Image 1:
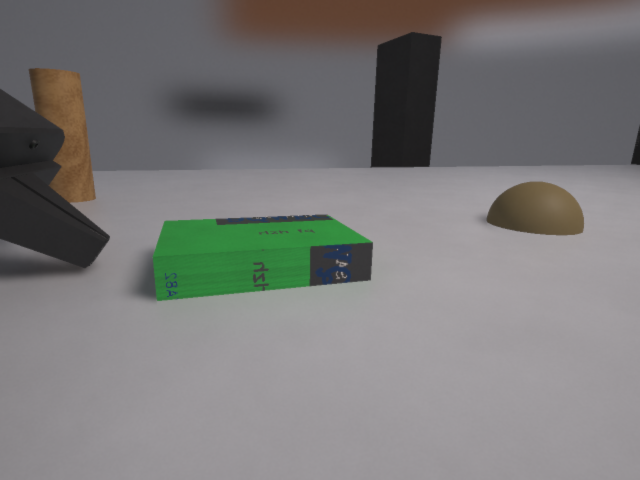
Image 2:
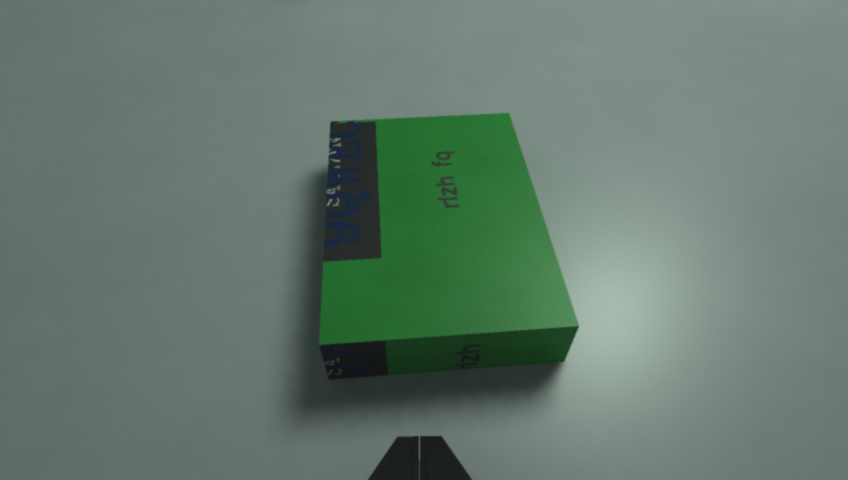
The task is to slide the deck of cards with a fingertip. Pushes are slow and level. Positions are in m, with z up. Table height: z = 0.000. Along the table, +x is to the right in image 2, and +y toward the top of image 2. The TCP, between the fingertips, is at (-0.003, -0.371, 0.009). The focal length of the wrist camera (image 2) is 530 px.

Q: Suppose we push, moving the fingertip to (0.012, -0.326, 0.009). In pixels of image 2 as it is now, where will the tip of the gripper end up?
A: (473, 302)

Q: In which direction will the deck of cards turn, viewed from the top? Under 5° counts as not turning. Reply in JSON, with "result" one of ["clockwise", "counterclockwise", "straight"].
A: {"result": "counterclockwise"}

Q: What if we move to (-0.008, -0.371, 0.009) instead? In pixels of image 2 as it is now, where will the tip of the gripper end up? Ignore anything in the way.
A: (398, 465)
